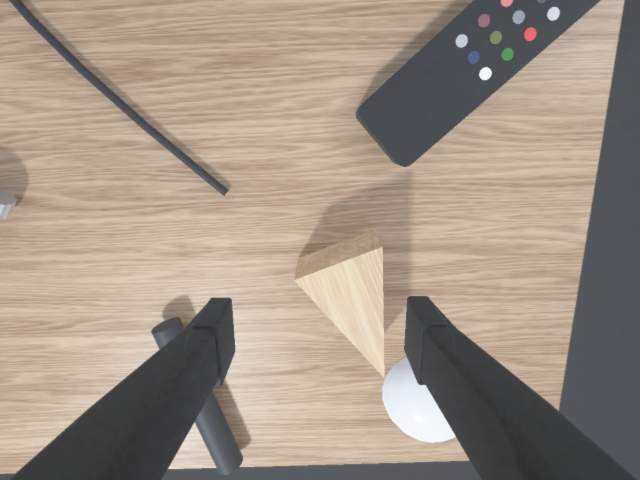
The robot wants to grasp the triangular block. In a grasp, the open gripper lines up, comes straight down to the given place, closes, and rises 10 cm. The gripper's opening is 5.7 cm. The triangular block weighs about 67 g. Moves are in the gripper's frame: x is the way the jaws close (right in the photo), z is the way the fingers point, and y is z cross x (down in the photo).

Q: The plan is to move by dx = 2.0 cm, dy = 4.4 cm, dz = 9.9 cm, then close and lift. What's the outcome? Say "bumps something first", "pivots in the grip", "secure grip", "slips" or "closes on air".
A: closes on air
